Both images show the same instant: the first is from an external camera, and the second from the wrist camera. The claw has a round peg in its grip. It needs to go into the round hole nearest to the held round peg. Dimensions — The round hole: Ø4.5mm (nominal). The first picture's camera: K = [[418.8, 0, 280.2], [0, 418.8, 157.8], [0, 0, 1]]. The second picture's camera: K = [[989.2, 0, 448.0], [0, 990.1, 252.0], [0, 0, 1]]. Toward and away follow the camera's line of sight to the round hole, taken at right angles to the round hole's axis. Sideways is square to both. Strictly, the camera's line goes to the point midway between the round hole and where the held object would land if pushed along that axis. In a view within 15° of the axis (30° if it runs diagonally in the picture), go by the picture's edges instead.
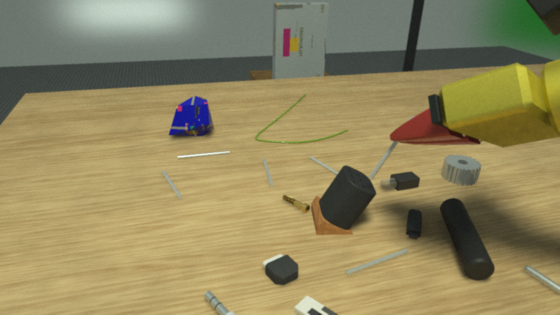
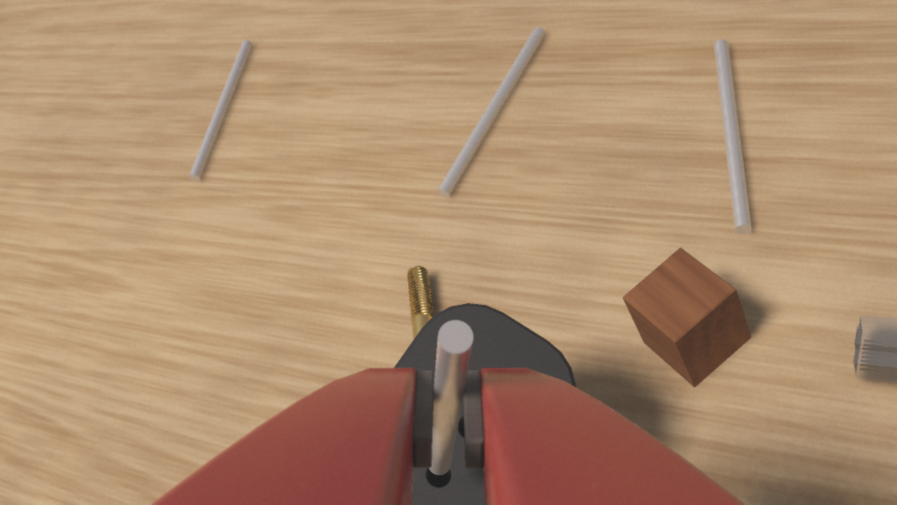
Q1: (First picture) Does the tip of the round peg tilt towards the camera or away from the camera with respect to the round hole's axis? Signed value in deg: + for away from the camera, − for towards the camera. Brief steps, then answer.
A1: If it were straight, the round peg would be seen about 73° from end-on
It's seen about 75° from end-on
Its rear end leans 75 - 73 = 2° away from the camera, so its tip points towards the camera
So: -2
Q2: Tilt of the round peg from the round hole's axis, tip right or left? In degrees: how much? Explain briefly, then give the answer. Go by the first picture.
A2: Tip at (370, 177)
50 mm back along its center line: (402, 133)
If it were straight, that would be at (402, 134)
The difference has a component of 1.2 px left
At about 1.15 px/mm, that's 1.2 / 1.15 = 1.0 mm
Its rear end leans asin(1.0 / 50) = 1° that way, so its tip points right
So: Right, 1°
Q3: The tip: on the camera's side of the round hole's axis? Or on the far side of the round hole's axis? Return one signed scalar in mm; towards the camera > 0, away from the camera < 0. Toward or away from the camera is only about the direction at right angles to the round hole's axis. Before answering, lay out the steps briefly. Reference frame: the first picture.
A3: Tip at (370, 177), round hole at (364, 186)
Gap along the axis ≈ 10.3 mm
Pushed straight in, it lands at (364, 186)
Its miss has a component of 0.0 px away from the camera
Scale that way ≈ 0.34 px/mm
Offset = 0.0 / 0.34 = 0.0 mm
So: 0.0
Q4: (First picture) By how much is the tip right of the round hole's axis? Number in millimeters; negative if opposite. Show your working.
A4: Tip at (370, 177), round hole at (364, 186)
Gap along the axis ≈ 10.3 mm
Pushed straight in, it lands at (364, 186)
Its miss has a component of 0.2 px left
Scale that way ≈ 1.09 px/mm
Offset = 0.2 / 1.09 = 0.2 mm
So: -0.2
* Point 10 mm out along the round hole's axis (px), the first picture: (370, 178)
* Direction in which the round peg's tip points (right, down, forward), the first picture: [-0.49, 0.81, 0.33]
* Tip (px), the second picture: (439, 463)
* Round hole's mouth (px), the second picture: (439, 474)
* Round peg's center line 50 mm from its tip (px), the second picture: (450, 380)
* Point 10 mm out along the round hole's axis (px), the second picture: (439, 465)
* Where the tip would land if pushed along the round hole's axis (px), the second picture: (439, 473)
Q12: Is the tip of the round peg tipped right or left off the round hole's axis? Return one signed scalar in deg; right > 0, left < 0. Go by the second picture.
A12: -2
